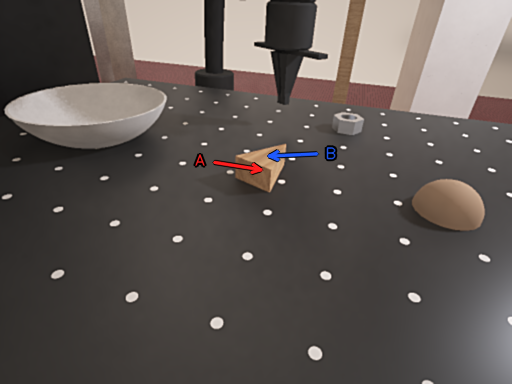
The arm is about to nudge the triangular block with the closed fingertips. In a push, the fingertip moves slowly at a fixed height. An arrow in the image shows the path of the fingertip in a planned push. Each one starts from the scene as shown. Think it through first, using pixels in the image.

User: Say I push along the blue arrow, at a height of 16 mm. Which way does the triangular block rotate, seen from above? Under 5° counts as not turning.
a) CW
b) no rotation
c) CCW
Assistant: Center of mass: (264, 166)
Path: (316, 153) to (269, 156)
Looking along the push, its line passes 19 mm right of the center of mass.
Pushing on the right turns it counterclockwise.
Answer: c

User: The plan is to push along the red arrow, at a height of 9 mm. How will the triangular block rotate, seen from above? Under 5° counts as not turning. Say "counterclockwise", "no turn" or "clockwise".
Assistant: Center of mass: (264, 166)
Path: (214, 162) to (260, 169)
The line of the push goes through the center of mass.
The fingertip meets that side 43° from head-on, so it slides along it, and the force ends up right of the center of mass.
That turns it counterclockwise.
Answer: counterclockwise
